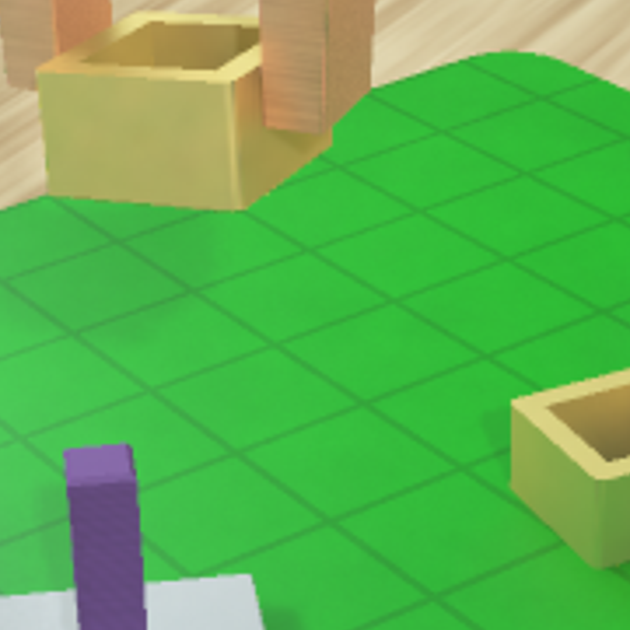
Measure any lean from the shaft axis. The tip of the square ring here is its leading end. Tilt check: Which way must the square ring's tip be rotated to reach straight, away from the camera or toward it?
The tip must be rotated 7° away from the camera.
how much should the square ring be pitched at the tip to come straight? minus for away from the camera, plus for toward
-7°
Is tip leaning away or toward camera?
toward
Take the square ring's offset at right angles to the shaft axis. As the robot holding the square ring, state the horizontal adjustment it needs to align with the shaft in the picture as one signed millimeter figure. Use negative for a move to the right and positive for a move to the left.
+13.9 mm
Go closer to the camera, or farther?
Closer.
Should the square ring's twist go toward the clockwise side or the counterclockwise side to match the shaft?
counterclockwise
